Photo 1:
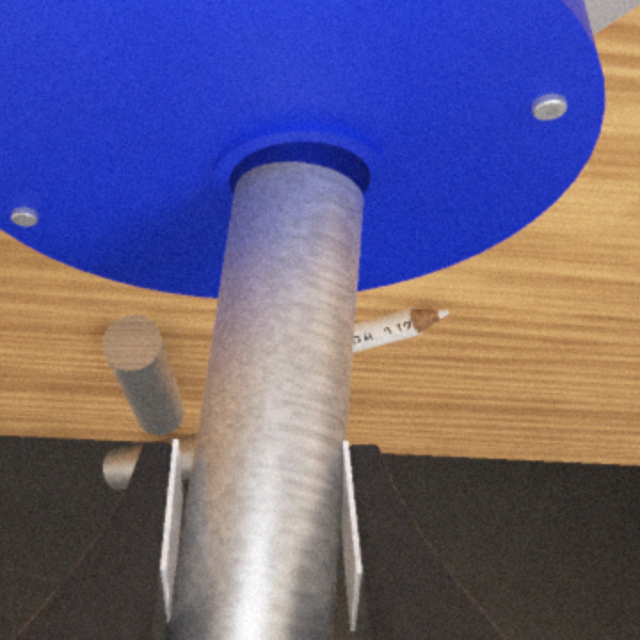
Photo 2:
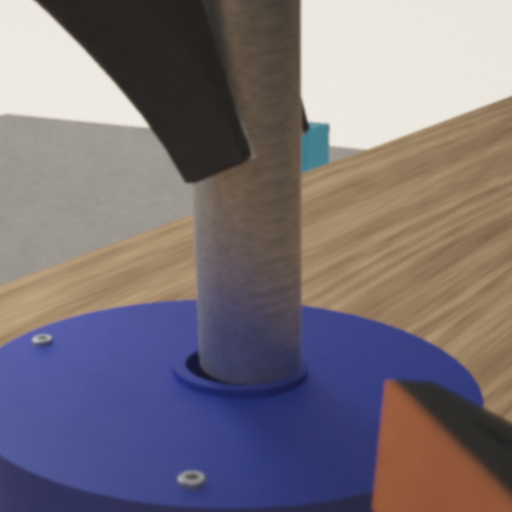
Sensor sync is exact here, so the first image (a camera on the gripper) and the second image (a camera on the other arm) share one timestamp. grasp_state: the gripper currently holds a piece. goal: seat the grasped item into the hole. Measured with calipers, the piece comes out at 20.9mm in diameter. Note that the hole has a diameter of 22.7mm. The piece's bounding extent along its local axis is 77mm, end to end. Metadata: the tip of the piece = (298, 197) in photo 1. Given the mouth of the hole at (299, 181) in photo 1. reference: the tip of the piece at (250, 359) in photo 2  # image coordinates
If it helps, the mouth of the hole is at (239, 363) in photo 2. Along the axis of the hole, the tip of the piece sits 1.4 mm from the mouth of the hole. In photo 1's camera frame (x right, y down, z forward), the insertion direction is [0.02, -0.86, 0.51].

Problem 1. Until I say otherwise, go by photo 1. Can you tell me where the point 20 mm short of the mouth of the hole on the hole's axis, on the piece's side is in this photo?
(303, 294)
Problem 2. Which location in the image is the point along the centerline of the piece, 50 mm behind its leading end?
(262, 514)
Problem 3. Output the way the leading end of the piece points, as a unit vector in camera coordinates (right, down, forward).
[0.14, -0.86, 0.48]
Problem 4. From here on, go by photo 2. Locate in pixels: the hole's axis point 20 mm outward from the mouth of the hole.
(240, 271)
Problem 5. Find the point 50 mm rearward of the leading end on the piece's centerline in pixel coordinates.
(244, 123)
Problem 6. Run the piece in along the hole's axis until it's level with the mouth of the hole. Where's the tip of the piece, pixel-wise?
(250, 365)
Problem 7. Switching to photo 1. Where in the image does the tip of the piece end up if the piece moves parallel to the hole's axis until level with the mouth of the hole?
(298, 189)
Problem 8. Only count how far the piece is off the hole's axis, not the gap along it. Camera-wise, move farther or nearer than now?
Nearer
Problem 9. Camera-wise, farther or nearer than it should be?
Farther
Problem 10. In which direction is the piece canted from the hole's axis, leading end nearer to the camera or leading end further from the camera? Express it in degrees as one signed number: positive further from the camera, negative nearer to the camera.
0
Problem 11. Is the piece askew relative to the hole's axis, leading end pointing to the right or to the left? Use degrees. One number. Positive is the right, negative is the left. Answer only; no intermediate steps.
7
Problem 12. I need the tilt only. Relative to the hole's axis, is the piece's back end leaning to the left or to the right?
Left
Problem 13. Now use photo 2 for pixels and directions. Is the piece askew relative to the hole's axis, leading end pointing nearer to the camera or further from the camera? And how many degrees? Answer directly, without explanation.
Further, 7°
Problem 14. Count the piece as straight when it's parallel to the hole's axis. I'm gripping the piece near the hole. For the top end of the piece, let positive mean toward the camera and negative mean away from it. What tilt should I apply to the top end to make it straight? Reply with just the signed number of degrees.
-7
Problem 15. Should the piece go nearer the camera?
No
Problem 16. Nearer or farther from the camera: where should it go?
farther
